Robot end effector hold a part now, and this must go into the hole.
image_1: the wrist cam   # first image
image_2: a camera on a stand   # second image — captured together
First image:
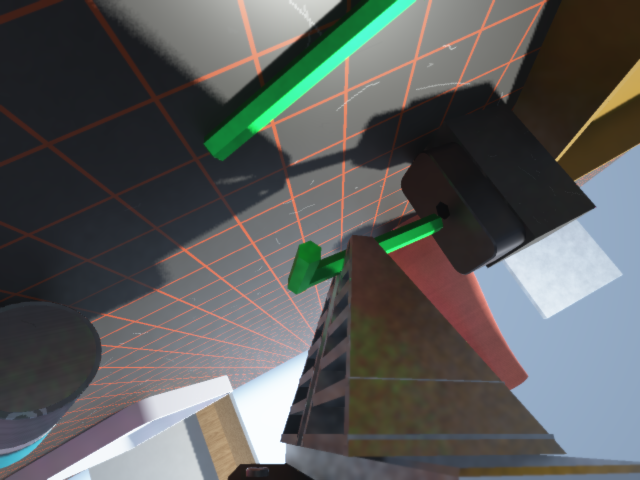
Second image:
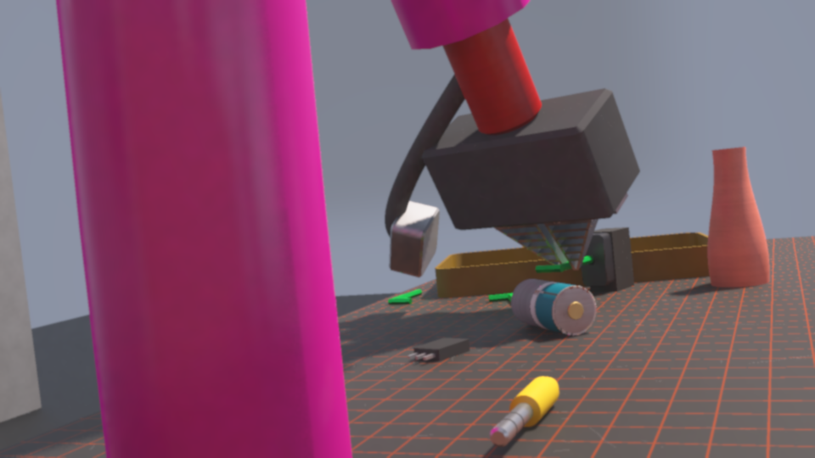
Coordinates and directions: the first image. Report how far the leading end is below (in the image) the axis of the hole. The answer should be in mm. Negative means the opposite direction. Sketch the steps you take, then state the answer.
Leading end at (437, 221), hole at (442, 210)
Gap along the axis ≈ 3.0 mm
Pushed straight in, it lands at (445, 218)
Its miss has a component of 8.1 px down in the image
Scale that way ≈ 3.56 px/mm
Offset = 8.1 / 3.56 = 2.3 mm
Answer: 2.3

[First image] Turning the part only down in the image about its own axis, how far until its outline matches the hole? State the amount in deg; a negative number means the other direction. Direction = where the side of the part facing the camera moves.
1
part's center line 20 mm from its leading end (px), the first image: (379, 246)
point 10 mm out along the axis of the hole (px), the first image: (415, 221)
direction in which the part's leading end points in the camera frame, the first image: [0.86, -0.33, 0.38]
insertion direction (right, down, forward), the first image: [0.86, -0.33, 0.38]
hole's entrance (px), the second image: (591, 261)
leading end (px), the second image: (590, 259)
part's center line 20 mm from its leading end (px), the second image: (576, 263)
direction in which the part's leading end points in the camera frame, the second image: [0.63, -0.11, 0.77]
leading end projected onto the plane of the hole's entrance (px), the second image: (592, 258)
